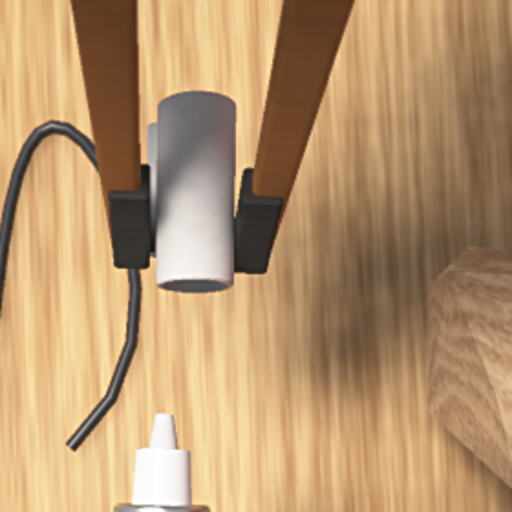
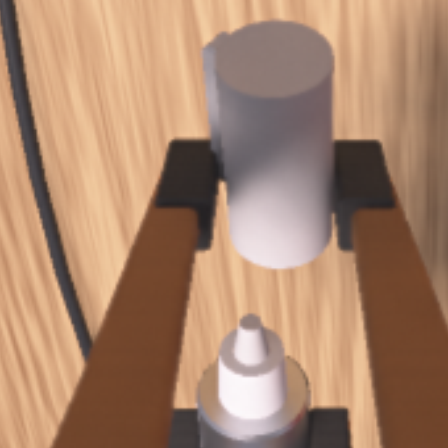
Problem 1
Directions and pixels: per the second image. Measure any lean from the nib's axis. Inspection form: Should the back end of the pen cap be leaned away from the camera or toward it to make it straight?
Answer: The back end should be leaned 3.4° away from the camera.

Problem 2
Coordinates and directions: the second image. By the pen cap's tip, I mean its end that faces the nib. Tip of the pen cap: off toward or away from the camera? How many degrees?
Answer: Away, 3.4°

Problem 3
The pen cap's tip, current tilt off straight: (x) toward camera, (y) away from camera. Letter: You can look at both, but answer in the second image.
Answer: y

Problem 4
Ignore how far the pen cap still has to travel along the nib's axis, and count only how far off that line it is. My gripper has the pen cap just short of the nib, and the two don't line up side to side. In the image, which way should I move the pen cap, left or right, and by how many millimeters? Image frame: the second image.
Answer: Left, 4.7 mm

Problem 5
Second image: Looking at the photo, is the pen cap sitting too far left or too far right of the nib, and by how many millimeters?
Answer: Too far right, 4.7 mm

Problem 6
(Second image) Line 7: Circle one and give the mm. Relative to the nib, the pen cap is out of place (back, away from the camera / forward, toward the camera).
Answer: Forward, toward the camera, 3.1 mm
